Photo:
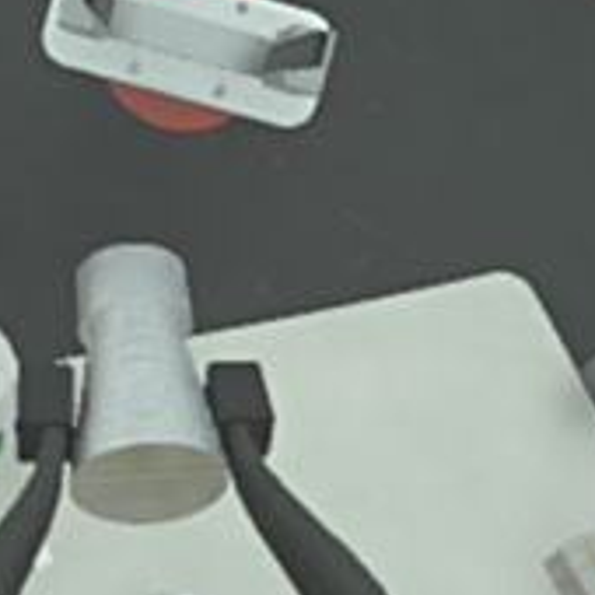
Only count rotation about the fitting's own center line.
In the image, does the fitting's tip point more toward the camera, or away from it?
Away
